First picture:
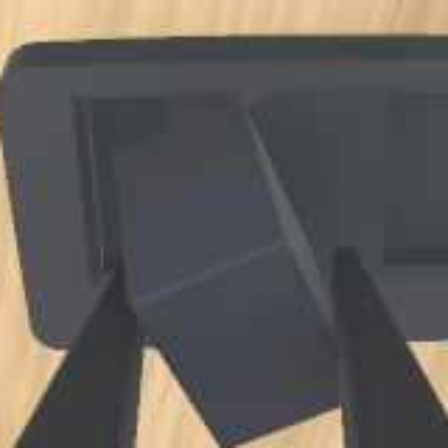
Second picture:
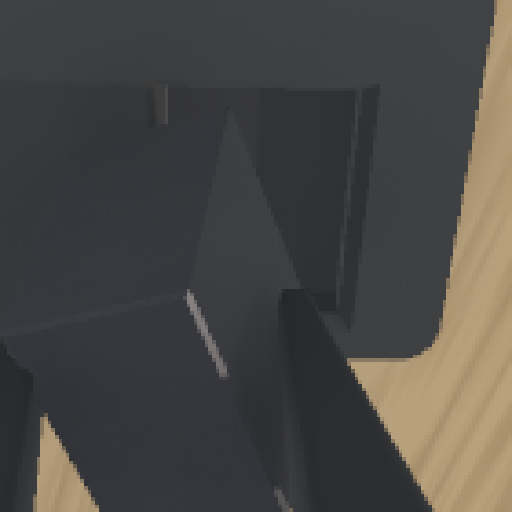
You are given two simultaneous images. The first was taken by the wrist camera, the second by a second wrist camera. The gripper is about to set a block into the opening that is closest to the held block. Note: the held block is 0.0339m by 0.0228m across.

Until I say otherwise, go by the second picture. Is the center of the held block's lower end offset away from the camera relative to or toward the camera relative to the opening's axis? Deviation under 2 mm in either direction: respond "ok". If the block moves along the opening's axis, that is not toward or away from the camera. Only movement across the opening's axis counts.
ok
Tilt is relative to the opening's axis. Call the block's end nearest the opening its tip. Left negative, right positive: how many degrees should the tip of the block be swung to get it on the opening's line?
-6.1°
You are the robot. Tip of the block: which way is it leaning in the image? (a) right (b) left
a
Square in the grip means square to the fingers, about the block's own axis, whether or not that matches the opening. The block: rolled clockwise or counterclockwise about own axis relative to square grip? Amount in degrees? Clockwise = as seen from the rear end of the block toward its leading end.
counterclockwise, 21.6 deg
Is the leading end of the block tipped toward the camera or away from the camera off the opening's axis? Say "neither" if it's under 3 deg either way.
neither
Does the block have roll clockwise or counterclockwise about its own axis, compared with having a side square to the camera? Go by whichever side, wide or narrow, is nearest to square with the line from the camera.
counterclockwise
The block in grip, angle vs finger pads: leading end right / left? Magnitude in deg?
right, 8.5 deg
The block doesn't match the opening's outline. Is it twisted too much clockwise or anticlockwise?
anticlockwise
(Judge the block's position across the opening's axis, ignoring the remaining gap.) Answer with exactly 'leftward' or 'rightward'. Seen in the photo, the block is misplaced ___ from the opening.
leftward
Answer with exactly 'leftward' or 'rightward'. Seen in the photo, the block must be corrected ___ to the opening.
rightward
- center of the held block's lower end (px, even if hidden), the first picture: (216, 201)
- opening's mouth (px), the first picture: (166, 194)
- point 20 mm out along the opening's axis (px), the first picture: (164, 264)
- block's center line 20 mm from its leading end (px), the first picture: (232, 272)
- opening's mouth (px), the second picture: (256, 214)
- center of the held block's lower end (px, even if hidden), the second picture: (193, 230)
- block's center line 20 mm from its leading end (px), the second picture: (172, 320)
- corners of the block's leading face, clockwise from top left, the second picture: (75, 151), (227, 109), (305, 305), (164, 335)
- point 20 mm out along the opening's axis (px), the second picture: (258, 302)
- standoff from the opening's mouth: 3.4 mm
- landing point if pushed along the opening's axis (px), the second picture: (194, 216)
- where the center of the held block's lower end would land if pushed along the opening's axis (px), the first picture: (215, 190)
